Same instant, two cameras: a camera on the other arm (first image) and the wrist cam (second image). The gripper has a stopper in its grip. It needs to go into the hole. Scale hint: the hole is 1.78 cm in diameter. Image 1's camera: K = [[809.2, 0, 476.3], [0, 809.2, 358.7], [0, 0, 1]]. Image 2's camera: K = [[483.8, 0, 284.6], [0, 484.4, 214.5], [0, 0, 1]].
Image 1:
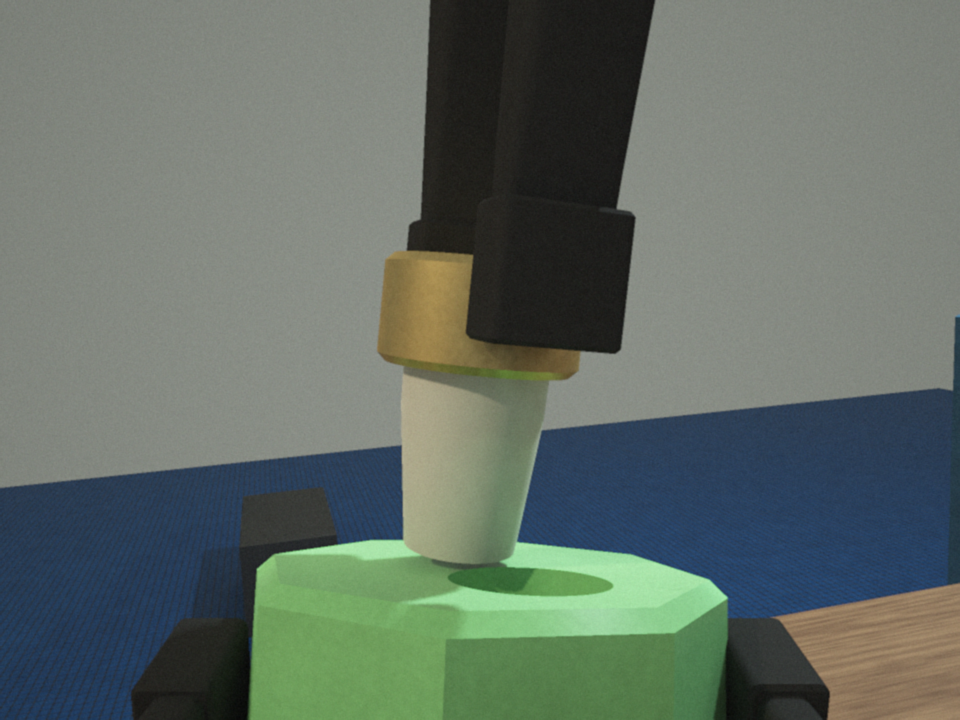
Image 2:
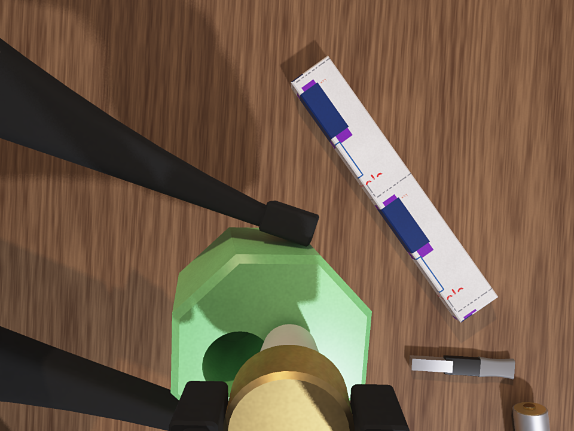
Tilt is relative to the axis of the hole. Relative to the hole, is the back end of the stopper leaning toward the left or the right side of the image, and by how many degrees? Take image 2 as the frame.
Toward the left side, 10 degrees
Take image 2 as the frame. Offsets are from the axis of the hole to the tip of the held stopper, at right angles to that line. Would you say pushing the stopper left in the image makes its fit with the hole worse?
No
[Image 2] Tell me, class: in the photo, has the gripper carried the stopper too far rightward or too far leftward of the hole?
It has carried it too far rightward.
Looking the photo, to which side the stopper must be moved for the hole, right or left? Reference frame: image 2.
Left
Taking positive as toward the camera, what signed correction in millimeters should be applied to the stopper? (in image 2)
-1.0 mm
